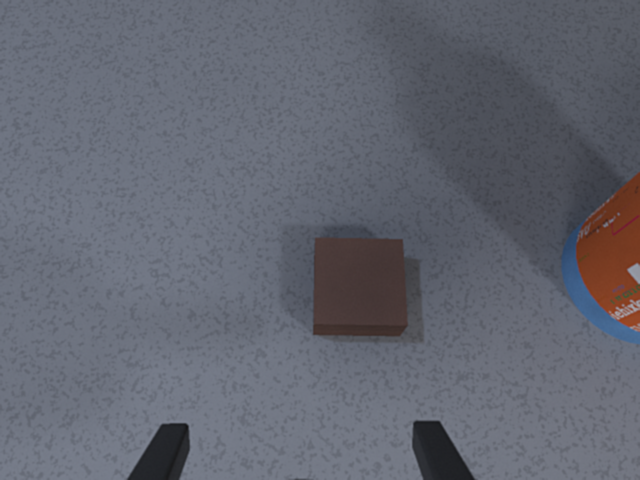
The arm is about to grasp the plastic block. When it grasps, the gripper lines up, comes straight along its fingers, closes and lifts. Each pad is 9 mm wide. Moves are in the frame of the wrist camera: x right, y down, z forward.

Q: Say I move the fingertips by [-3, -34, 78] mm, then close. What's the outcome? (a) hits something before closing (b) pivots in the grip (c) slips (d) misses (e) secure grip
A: a

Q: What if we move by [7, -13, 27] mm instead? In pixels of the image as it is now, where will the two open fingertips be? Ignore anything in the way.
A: [231, 367] and [420, 366]
